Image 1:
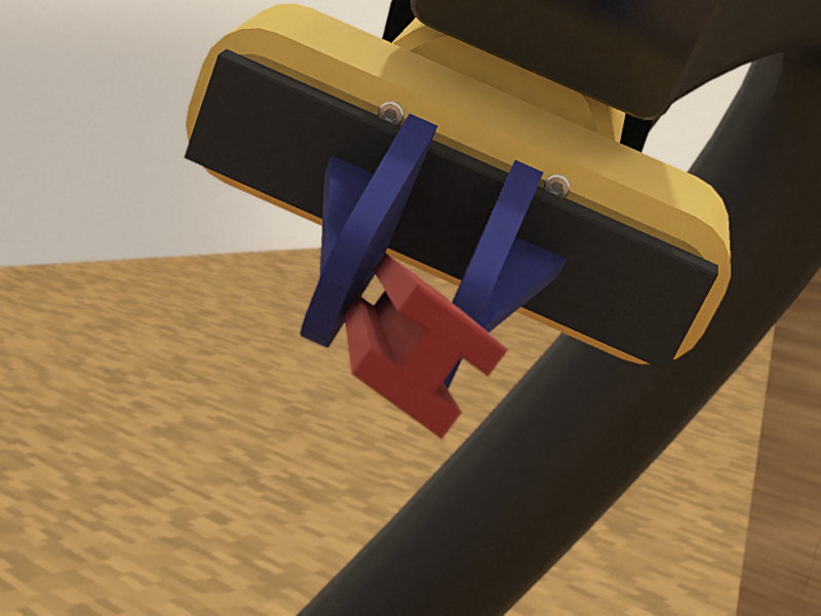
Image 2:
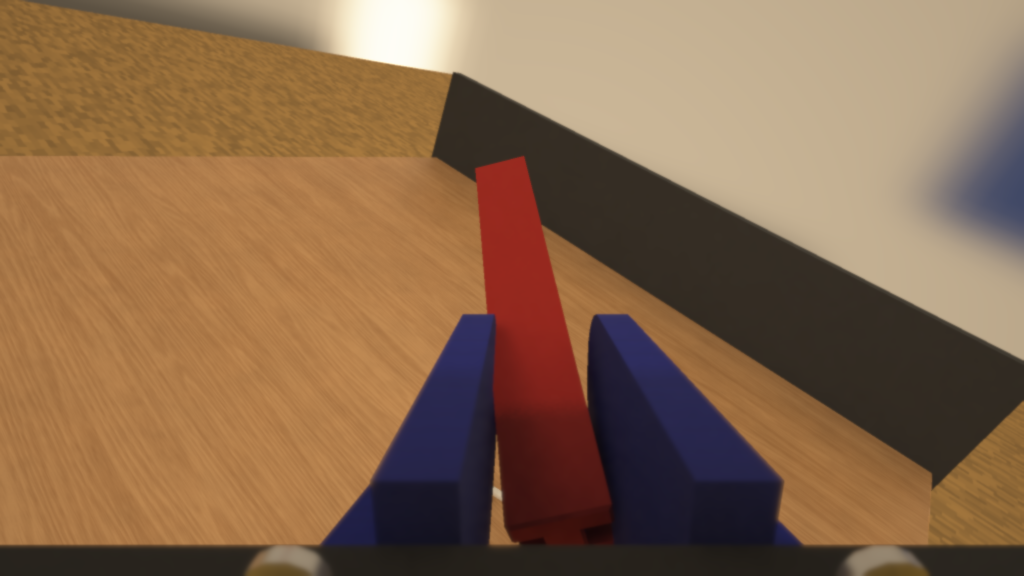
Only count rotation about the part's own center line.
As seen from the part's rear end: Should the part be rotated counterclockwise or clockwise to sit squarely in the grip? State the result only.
Clockwise
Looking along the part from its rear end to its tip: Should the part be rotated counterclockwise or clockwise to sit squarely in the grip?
Clockwise
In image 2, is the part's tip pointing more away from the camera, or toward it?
Away
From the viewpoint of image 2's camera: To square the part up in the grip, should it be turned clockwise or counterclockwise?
Clockwise
